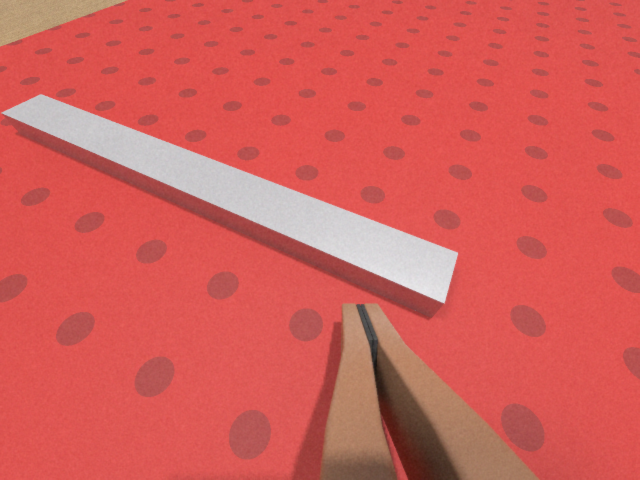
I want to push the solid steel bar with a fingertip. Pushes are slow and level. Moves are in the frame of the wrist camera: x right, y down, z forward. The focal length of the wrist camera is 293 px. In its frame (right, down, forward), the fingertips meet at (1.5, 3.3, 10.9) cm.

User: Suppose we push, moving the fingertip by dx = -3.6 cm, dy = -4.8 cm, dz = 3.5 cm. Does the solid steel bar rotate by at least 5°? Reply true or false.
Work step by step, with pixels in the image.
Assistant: The push goes from (359, 328) to (275, 209).
In the image, it goes mostly up.
The center of mass is at (191, 180).
The push's line passes right of the center of mass.
Pushing up, right of the center of mass, turns it counterclockwise.
Answer: true

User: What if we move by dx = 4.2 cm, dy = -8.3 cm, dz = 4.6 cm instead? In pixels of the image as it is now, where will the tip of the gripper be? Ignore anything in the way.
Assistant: (426, 145)

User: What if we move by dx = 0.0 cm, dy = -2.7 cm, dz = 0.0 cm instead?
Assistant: (359, 256)
